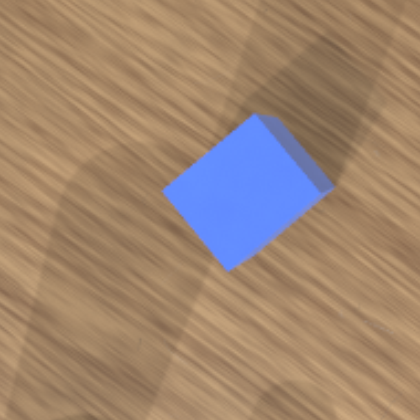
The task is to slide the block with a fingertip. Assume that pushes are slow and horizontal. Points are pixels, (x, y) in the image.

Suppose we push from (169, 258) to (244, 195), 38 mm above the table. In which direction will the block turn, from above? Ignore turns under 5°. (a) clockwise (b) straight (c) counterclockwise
b
